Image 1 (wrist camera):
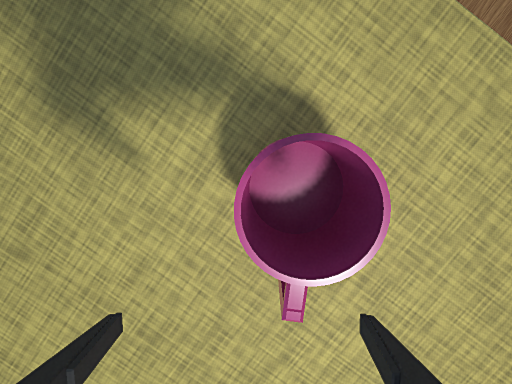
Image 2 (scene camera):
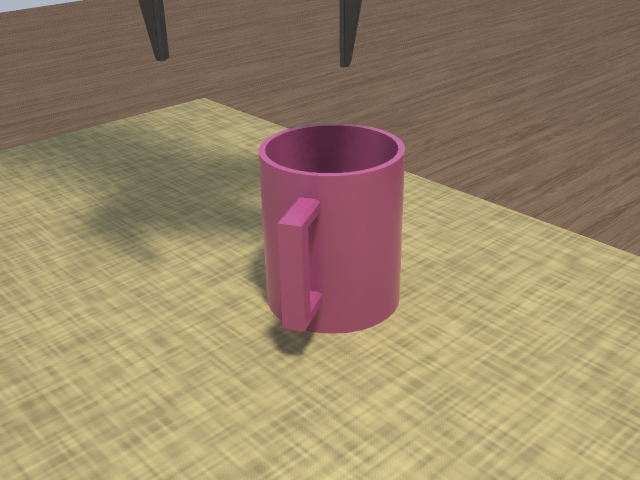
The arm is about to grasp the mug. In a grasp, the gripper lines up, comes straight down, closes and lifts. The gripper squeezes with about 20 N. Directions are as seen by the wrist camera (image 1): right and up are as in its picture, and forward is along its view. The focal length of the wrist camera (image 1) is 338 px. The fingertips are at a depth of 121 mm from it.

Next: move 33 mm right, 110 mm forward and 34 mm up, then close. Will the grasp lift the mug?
Yes.

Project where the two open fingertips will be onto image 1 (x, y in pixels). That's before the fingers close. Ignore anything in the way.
(233, 210) and (358, 210)

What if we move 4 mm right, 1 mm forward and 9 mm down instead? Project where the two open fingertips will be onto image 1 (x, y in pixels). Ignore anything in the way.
(135, 345) and (369, 347)

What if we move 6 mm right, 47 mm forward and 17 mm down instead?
(172, 319) and (343, 320)
